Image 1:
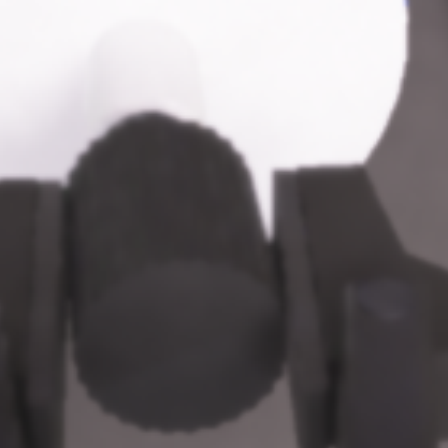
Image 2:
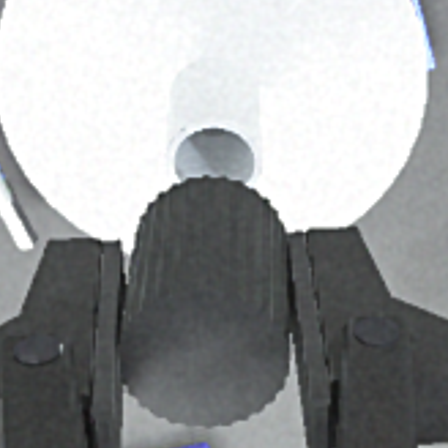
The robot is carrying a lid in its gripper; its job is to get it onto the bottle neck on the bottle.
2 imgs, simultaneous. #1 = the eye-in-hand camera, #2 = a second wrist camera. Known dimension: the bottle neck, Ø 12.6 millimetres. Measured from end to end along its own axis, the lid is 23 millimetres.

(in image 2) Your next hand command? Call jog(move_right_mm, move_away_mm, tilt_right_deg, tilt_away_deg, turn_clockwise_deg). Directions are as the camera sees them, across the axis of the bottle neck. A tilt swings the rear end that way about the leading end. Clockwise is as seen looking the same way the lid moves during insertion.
jog(0.3, -3.2, 2, 0, 0)
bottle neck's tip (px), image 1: [149, 153]
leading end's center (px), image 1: [158, 199]
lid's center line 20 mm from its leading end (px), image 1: [179, 327]
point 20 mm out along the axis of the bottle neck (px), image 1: [159, 267]
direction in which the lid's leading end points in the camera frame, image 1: [-0.18, -0.52, 0.84]
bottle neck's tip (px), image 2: [214, 163]
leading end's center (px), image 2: [211, 241]
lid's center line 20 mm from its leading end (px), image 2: [204, 343]
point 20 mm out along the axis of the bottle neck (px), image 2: [214, 249]
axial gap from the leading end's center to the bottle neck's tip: 13.3 mm
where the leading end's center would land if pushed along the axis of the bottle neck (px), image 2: [211, 185]
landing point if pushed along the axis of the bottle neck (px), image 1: [152, 126]
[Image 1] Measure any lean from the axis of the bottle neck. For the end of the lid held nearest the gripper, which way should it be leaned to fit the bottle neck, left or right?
left
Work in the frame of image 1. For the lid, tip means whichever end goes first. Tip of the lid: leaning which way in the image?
Left
